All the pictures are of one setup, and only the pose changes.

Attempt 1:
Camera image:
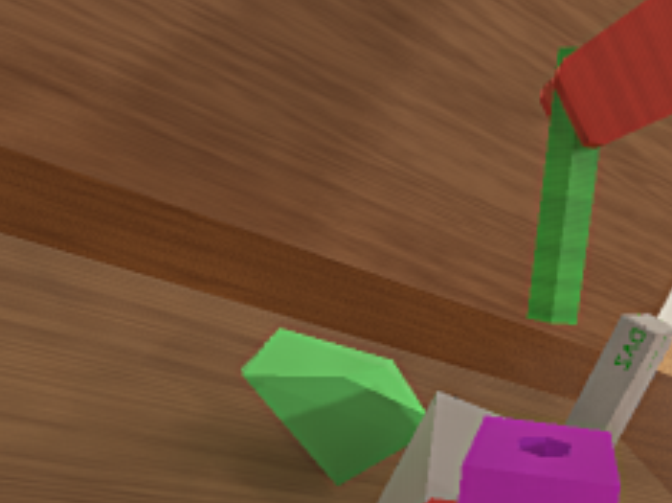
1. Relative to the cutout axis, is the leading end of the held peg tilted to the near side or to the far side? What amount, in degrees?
0°
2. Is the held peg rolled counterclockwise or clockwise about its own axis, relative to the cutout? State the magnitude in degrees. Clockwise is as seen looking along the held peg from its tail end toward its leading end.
counterclockwise, 1°
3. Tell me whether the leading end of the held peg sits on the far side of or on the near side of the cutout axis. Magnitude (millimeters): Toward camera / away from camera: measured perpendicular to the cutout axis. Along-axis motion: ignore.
near side, 0.7 mm
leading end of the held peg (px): (551, 319)

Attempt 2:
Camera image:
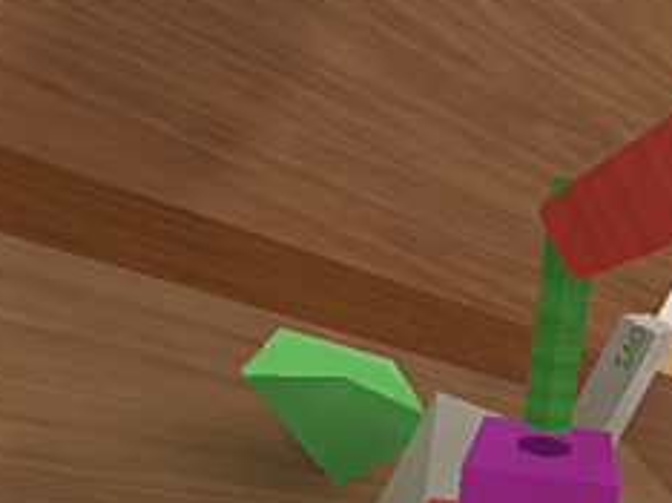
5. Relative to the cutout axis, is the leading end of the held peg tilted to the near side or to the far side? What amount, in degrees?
0°
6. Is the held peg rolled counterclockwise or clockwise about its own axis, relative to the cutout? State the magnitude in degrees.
0°
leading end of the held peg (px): (546, 425)

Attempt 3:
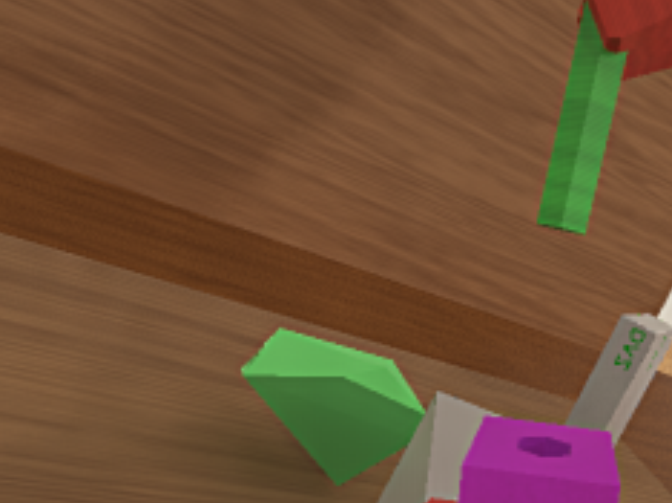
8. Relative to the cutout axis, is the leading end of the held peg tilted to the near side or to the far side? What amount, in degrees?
near side, 4°
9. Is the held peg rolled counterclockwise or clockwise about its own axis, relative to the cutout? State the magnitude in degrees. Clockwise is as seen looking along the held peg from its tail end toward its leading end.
counterclockwise, 1°
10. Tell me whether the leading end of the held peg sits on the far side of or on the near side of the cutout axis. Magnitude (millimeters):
far side, 1.2 mm
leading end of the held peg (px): (560, 229)

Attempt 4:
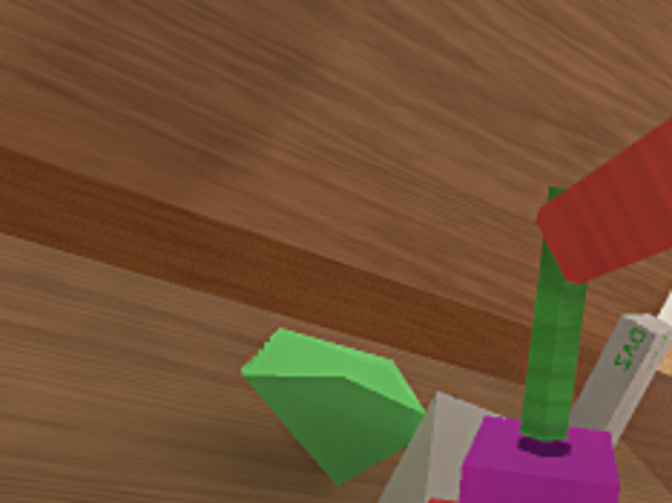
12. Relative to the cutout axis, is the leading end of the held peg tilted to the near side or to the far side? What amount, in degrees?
near side, 1°
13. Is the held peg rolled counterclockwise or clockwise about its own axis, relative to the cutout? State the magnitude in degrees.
0°
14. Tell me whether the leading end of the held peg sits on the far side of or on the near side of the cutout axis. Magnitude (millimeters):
far side, 0.3 mm
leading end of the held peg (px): (543, 432)
